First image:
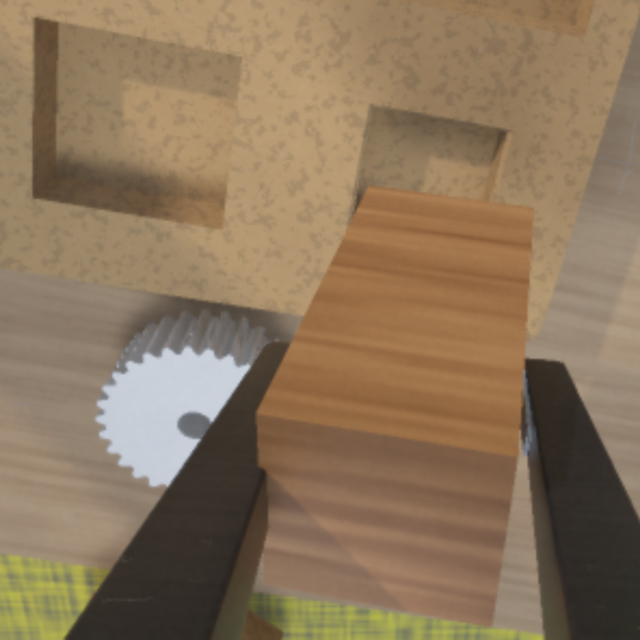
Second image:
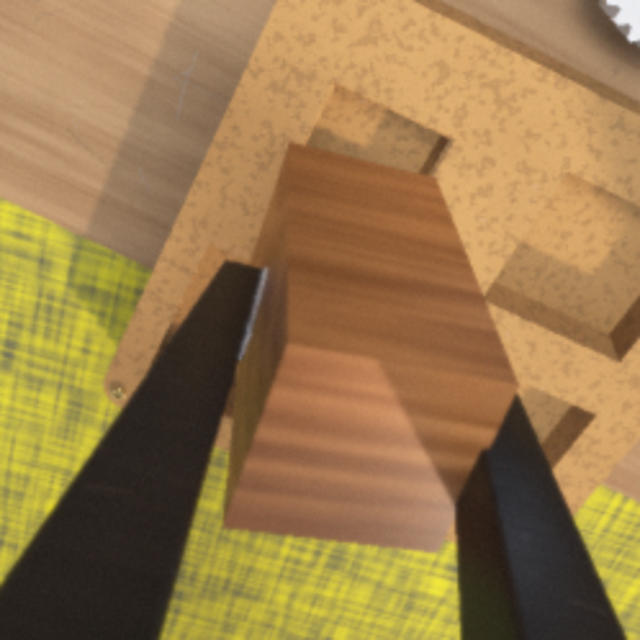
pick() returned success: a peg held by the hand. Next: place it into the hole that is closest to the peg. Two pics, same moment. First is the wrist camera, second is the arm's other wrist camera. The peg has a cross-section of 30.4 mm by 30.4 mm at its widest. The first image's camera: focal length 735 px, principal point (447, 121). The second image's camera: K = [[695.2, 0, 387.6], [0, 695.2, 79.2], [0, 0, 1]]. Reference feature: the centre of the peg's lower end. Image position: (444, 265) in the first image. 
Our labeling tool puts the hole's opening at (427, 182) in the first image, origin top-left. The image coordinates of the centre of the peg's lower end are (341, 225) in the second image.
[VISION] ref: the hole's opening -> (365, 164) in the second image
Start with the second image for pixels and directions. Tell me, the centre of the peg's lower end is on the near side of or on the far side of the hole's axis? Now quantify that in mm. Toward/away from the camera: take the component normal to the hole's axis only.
2.0 mm to the near side
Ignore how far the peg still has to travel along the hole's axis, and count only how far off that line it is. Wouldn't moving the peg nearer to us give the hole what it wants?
No
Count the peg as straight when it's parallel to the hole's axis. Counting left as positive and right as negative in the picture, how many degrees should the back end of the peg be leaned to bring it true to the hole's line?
10°
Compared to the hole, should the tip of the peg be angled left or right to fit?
Right.
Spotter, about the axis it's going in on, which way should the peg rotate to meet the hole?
Clockwise
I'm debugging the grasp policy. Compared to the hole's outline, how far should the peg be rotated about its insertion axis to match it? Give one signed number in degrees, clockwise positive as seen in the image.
8°
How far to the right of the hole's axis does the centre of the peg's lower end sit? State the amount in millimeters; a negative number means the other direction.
-3.0
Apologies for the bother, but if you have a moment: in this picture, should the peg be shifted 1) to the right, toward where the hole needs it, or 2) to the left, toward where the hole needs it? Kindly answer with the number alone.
1
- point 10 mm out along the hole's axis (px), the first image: (427, 202)
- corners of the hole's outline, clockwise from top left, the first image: (373, 108), (508, 133), (477, 249), (350, 228)
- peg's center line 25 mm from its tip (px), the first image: (422, 356)
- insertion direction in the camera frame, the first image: [-0.03, -0.37, 0.93]
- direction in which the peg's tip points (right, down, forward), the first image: [0.14, -0.40, 0.91]
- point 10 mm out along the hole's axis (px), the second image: (362, 183)
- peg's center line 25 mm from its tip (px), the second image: (350, 305)
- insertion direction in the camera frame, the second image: [0.04, -0.34, 0.94]
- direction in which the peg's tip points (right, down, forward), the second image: [-0.13, -0.35, 0.93]
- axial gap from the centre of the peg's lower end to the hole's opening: 32.1 mm
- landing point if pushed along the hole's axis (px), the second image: (355, 154)
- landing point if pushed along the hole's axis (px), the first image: (441, 188)
